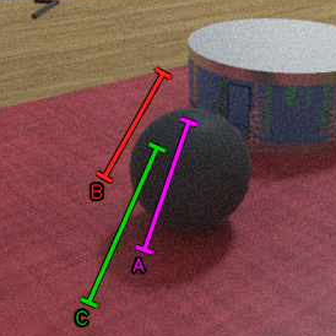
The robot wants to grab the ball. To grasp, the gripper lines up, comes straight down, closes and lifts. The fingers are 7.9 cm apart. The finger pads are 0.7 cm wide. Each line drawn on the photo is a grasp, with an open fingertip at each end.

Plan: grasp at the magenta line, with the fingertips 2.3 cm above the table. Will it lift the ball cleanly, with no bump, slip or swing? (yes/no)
yes
